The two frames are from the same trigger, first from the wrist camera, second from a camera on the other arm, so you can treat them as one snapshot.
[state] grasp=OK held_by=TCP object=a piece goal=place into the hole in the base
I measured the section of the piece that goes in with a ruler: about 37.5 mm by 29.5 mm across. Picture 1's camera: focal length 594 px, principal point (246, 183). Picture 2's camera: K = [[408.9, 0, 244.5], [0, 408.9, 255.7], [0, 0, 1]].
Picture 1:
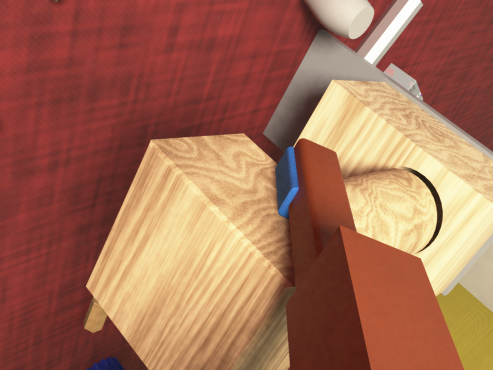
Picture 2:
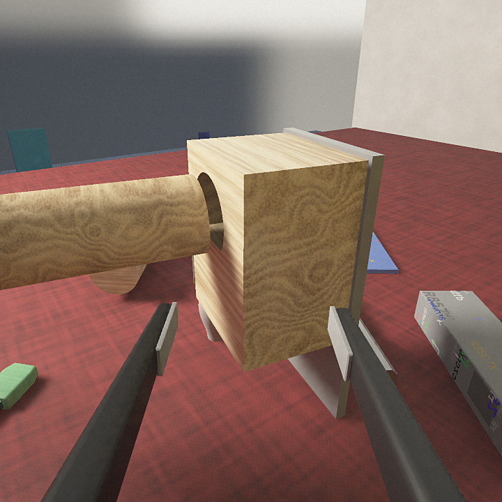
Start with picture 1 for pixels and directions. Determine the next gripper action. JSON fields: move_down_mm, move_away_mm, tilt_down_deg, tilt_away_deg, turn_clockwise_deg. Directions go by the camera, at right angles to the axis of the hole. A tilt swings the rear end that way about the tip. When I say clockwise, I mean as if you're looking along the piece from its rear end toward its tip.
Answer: {"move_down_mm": 0.0, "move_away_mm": 0.1, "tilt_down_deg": 0, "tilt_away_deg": 0, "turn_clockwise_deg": 0}
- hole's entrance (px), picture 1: (398, 210)
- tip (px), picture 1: (392, 212)
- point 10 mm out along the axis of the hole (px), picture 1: (387, 214)
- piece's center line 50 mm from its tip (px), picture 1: (330, 233)
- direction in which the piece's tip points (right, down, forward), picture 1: [0.63, -0.11, 0.77]
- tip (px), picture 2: (196, 217)
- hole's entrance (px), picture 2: (208, 215)
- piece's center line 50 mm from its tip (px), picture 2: (75, 234)
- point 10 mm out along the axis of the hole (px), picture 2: (186, 218)
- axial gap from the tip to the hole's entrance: 6 mm
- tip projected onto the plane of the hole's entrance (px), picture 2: (208, 215)
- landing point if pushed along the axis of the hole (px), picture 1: (398, 210)
